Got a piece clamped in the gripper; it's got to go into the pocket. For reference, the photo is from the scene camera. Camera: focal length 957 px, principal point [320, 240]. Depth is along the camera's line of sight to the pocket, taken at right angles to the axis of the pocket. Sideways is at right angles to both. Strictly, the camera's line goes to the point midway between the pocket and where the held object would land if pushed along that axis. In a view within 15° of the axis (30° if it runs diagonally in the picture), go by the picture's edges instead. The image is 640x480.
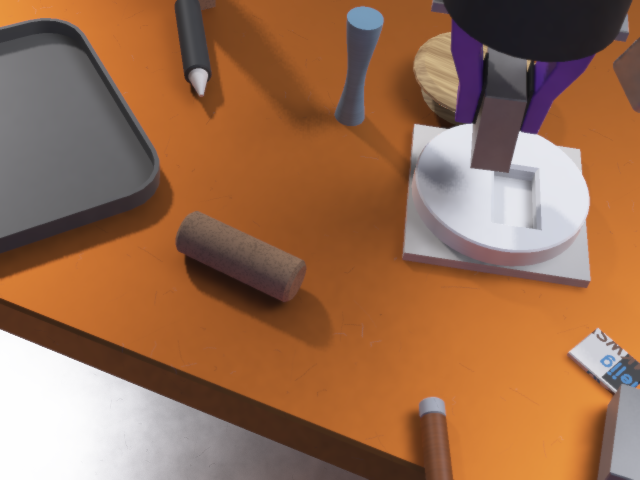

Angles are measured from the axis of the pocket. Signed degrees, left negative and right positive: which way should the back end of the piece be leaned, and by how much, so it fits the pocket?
+4°
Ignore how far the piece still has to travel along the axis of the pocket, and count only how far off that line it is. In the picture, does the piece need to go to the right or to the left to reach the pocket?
It needs to go to the right.
